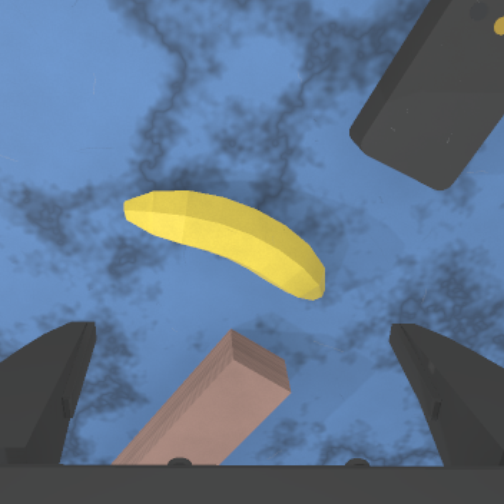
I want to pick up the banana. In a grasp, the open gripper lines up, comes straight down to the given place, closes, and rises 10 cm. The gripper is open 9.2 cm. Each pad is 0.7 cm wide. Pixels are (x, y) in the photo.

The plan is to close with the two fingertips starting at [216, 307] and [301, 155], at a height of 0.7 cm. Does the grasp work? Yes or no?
Yes
